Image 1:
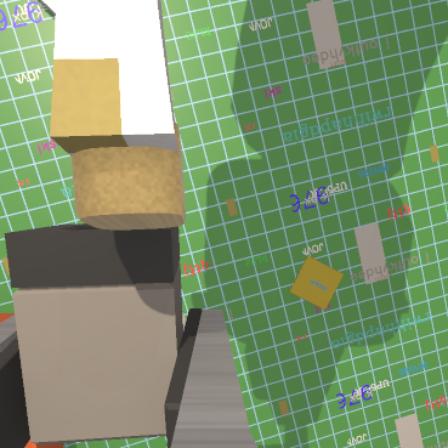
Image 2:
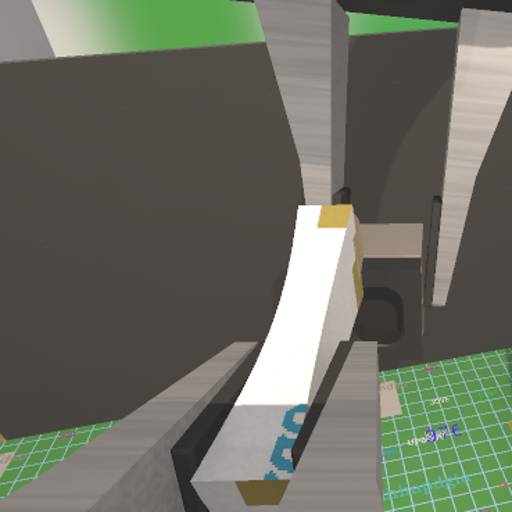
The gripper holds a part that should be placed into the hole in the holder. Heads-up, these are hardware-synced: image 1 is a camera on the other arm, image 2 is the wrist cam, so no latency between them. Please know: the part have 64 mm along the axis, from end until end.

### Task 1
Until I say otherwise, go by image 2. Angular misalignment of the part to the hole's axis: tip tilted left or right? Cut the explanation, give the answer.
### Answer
left
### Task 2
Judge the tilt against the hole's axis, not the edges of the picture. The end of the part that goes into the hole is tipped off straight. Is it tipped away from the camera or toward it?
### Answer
toward
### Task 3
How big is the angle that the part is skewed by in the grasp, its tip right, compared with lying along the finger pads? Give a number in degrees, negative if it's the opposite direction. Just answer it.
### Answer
-1.4
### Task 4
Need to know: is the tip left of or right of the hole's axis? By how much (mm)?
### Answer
13.8 mm left
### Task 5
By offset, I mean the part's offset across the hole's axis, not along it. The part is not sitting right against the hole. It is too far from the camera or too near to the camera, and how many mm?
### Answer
Too near to the camera, by 17.6 mm.
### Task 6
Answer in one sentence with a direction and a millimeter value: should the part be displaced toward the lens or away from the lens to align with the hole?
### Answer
It should be displaced 17.6 mm away from the lens.
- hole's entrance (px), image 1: [108, 226]
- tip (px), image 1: [136, 222]
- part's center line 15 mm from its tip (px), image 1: [127, 84]
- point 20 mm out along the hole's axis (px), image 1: [98, 90]
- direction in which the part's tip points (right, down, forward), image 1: [0.06, 1.00, 0.05]
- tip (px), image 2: [337, 237]
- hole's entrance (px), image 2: [377, 317]
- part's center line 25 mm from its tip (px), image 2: [319, 312]
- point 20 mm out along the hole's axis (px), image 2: [367, 368]
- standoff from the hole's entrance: 1.3 mm
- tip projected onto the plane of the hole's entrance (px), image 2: [338, 235]
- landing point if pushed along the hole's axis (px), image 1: [137, 234]
